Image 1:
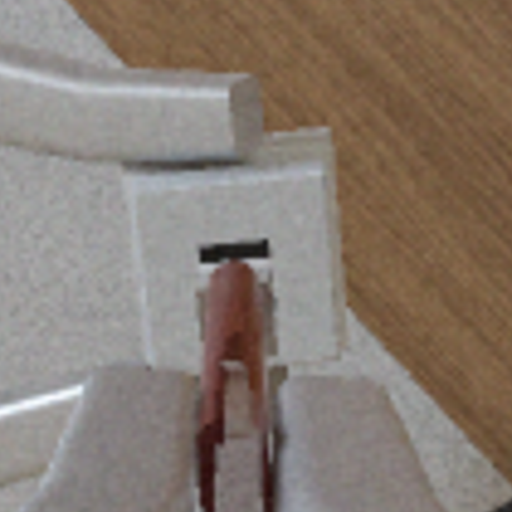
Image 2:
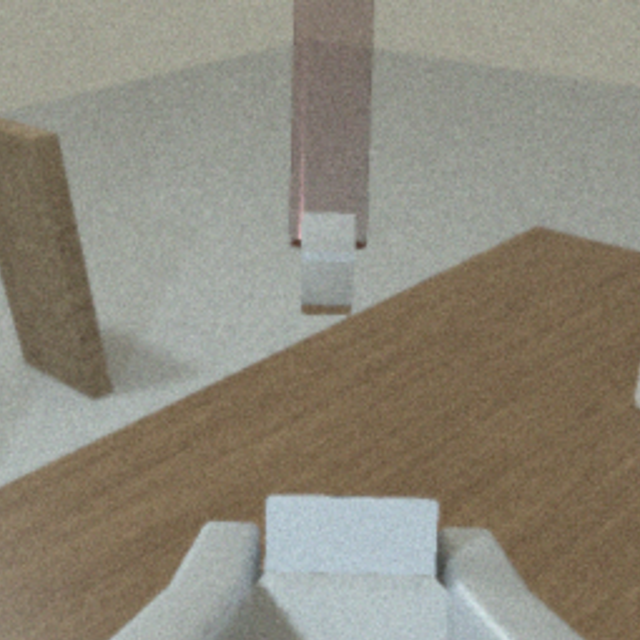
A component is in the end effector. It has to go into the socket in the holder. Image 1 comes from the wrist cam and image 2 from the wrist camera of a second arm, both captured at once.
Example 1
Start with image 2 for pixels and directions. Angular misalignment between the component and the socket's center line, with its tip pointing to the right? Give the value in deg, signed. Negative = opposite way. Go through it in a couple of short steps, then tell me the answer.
Tip at (326, 310)
30 mm back along its center line: (332, 70)
If it were straight, that would be at (332, 70)
The difference has a component of 0.3 px to the right
At about 7.69 px/mm, that's 0.3 / 7.69 = 0.0 mm
Its rear end leans asin(0.0 / 30) = 0° that way
Final answer: 0
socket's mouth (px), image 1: (237, 277)
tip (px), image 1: (237, 294)
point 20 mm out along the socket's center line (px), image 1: (236, 321)
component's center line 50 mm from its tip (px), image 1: (235, 457)
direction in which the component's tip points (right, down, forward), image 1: [0.01, -0.36, 0.93]
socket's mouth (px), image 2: (349, 497)
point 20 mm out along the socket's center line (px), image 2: (353, 347)
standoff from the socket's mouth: 24.7 mm
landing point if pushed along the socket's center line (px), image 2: (321, 496)
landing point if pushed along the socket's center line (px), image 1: (237, 243)

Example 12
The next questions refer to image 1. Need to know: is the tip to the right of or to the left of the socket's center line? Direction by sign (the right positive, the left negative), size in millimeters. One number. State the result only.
0.0
